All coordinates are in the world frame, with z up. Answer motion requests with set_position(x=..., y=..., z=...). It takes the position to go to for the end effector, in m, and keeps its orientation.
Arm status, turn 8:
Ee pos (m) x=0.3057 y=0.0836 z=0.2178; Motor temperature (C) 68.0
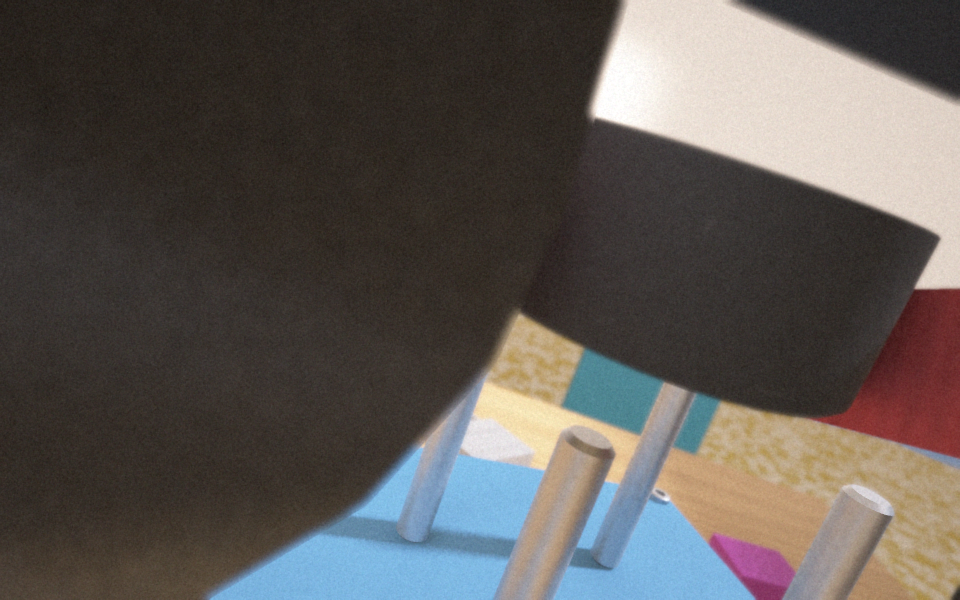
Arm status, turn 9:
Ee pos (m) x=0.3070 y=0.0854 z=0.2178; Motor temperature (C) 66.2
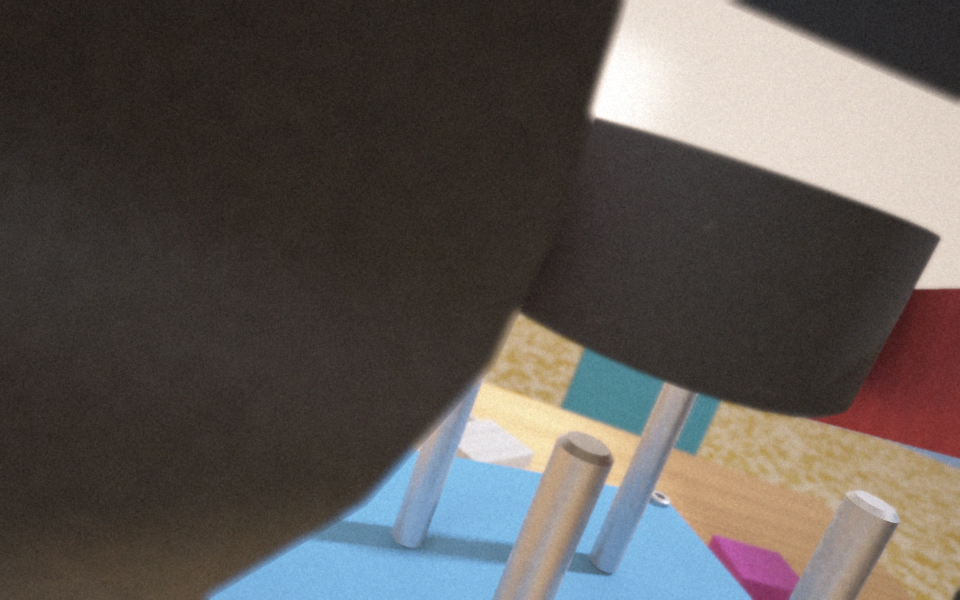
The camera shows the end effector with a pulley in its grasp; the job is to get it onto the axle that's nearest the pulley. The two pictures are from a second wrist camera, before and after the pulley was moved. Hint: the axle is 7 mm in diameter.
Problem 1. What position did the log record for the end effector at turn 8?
x=0.3057 y=0.0836 z=0.2178
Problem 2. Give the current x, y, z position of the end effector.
x=0.3070 y=0.0854 z=0.2178
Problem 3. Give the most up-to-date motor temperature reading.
66.2 C
